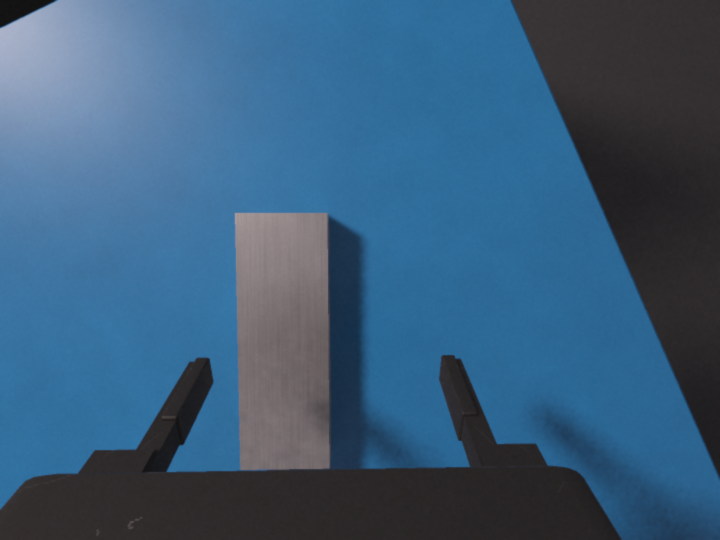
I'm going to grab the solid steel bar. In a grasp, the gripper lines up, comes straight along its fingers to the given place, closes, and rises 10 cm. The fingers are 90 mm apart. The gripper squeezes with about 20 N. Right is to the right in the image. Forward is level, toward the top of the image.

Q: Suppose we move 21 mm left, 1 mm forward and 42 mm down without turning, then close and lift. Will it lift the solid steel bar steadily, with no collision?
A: Yes
